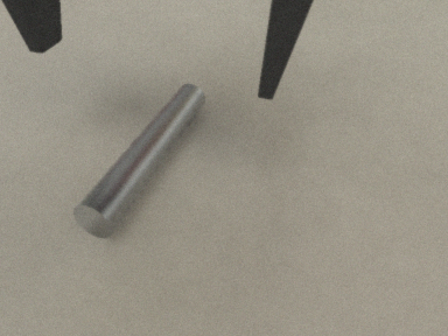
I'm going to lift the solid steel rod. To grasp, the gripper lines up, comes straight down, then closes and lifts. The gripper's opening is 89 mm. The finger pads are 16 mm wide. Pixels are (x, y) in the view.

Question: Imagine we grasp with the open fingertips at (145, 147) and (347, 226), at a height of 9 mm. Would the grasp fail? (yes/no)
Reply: yes
